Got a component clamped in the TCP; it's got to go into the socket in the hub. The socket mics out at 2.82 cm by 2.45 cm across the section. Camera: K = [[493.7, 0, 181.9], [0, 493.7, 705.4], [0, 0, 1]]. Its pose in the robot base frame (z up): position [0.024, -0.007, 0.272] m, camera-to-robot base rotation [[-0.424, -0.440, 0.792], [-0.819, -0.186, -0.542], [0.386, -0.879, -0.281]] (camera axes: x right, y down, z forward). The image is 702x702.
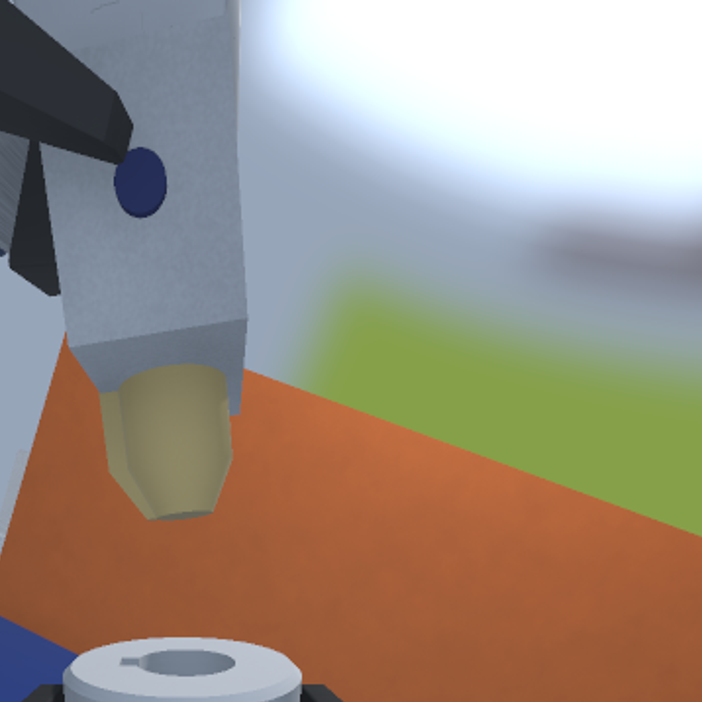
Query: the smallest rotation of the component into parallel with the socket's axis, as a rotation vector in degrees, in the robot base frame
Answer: [3, -8, 3]

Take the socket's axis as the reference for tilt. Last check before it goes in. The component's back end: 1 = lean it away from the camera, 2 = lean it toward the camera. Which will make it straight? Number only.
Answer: 2

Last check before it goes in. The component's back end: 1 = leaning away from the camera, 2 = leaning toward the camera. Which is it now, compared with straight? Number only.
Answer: 1

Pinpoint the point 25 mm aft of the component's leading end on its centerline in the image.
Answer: (172, 393)

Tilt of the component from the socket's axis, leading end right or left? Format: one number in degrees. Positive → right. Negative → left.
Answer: 6

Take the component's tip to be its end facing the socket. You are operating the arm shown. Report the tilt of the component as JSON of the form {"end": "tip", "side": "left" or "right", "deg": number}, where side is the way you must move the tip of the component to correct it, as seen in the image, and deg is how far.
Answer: {"end": "tip", "side": "left", "deg": 6}

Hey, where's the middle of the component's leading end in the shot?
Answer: (184, 515)

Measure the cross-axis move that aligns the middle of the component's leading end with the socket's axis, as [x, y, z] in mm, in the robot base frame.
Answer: [-3.1, 1.3, -0.1]

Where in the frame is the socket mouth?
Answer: (185, 661)

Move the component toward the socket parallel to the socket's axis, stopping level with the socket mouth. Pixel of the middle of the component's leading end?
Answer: (184, 658)

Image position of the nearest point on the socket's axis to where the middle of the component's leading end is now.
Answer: (185, 515)
